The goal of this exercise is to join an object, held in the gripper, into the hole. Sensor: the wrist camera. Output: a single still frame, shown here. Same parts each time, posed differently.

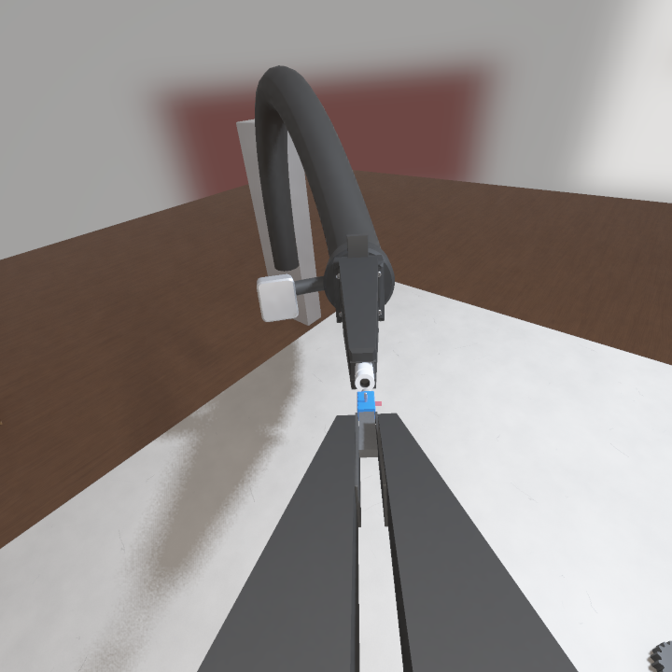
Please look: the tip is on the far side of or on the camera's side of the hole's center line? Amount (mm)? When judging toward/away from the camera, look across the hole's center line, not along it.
far side, 1.3 mm
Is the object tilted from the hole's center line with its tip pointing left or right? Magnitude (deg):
0°
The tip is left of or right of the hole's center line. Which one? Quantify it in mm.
right, 0.1 mm
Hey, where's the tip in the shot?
[365, 392]
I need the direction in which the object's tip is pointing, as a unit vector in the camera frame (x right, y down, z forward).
[0.06, -0.29, 0.96]

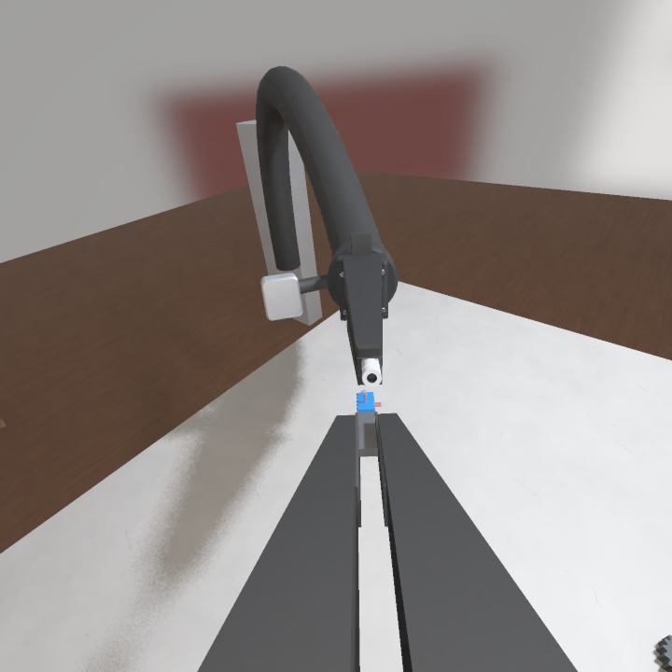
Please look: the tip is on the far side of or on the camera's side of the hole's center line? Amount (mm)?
far side, 3.1 mm
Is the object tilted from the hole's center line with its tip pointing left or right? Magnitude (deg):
0°
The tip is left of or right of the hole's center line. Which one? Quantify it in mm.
left, 3.8 mm
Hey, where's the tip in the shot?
[365, 393]
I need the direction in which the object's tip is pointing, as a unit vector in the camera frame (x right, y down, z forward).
[0.06, -0.26, 0.96]

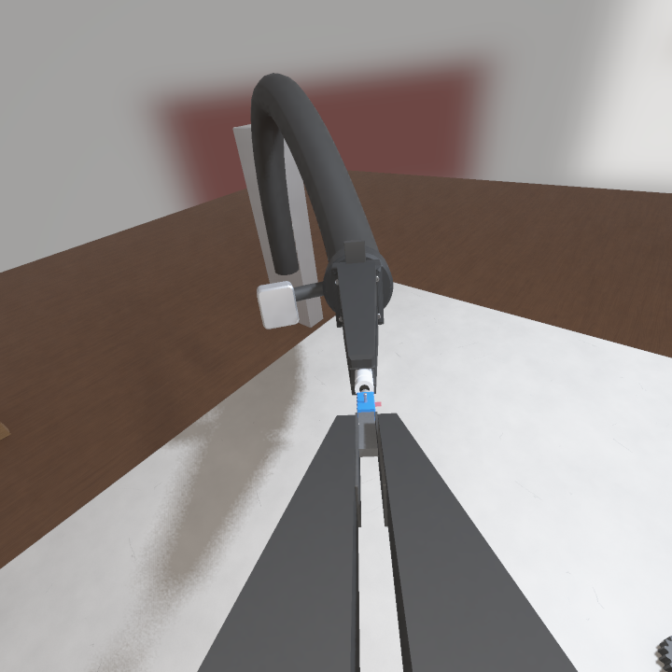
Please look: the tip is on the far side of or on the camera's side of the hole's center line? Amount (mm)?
camera's side, 2.7 mm
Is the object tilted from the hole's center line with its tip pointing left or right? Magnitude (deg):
0°
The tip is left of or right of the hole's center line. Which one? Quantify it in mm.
right, 0.3 mm
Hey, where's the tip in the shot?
[365, 393]
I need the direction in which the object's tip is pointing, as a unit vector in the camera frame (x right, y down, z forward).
[0.06, -0.27, 0.96]

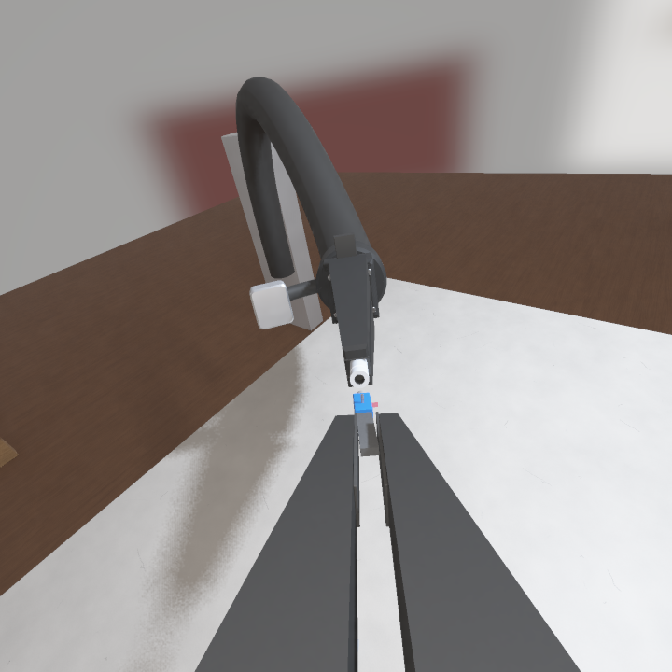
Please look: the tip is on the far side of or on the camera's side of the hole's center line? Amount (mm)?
far side, 3.6 mm
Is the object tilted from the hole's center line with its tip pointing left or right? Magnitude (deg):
left, 2°
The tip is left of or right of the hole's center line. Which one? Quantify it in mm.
right, 0.2 mm
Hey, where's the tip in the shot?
[360, 394]
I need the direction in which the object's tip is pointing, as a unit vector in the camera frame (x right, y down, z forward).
[0.00, -0.25, 0.97]

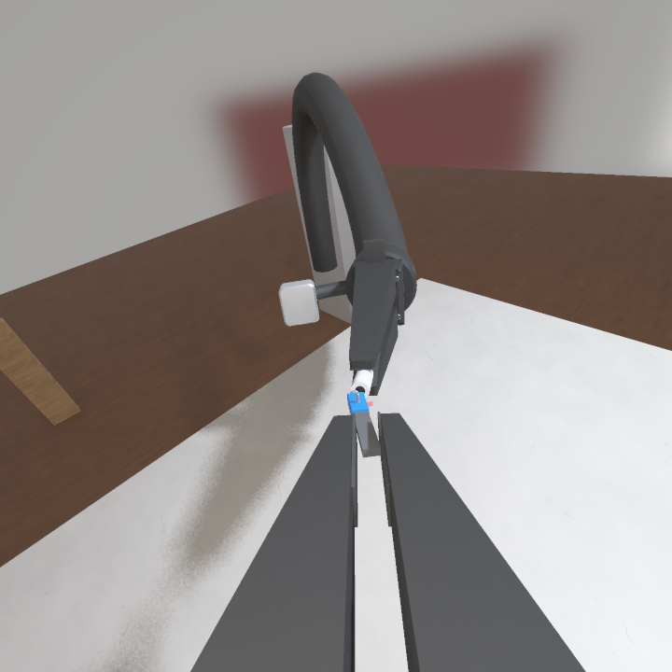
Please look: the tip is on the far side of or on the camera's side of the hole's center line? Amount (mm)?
camera's side, 2.9 mm
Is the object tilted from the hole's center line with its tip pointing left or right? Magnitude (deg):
left, 15°
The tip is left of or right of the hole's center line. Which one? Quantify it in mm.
left, 2.2 mm
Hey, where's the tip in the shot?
[354, 394]
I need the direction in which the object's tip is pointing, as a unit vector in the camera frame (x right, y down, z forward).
[-0.08, -0.26, 0.96]
